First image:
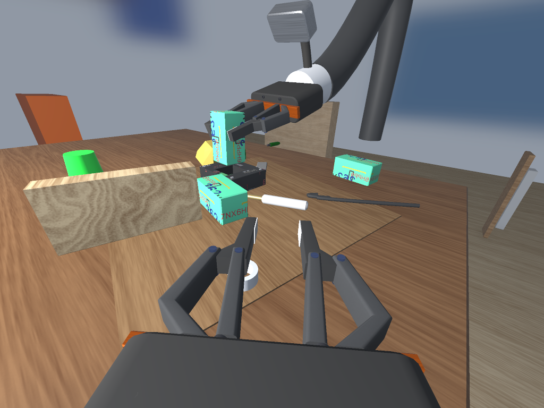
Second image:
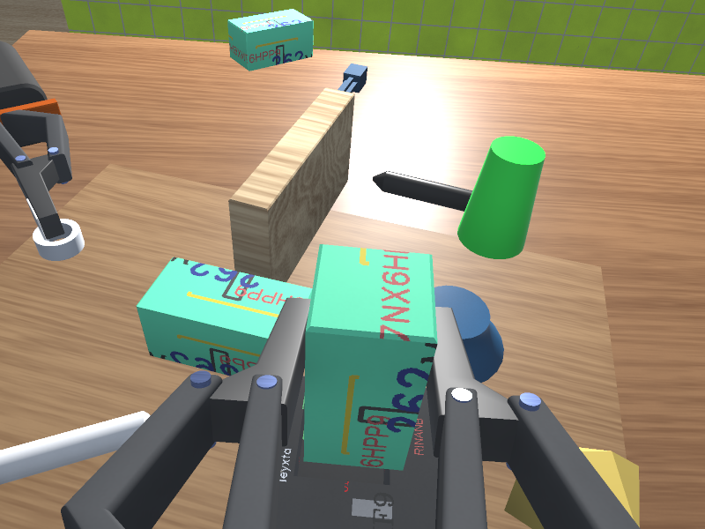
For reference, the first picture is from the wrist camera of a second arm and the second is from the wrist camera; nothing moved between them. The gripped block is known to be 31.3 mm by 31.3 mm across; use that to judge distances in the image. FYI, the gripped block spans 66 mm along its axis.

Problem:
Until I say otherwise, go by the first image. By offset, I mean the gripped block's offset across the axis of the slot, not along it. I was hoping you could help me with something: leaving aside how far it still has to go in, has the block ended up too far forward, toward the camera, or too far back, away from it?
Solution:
back
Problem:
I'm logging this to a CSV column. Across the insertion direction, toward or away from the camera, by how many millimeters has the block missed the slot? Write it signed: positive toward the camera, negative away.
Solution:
-3.1
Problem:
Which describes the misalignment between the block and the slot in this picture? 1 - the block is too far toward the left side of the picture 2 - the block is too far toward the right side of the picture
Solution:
1
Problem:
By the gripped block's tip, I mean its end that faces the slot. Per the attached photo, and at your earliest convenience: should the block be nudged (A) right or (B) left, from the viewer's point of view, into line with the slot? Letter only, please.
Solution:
A
